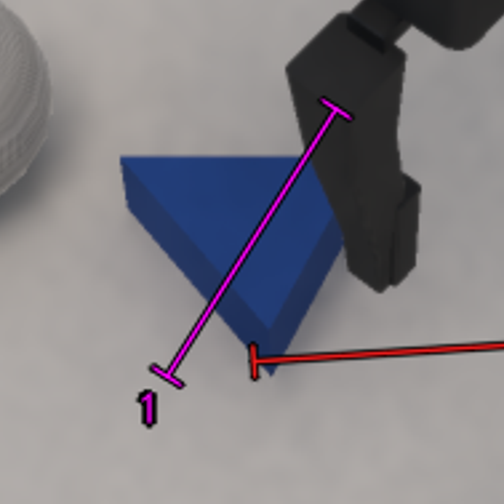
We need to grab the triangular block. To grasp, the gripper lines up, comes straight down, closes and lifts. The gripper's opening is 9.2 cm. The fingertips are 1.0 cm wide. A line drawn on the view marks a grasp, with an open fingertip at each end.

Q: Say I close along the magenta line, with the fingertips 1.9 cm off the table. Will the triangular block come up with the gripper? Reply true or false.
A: true
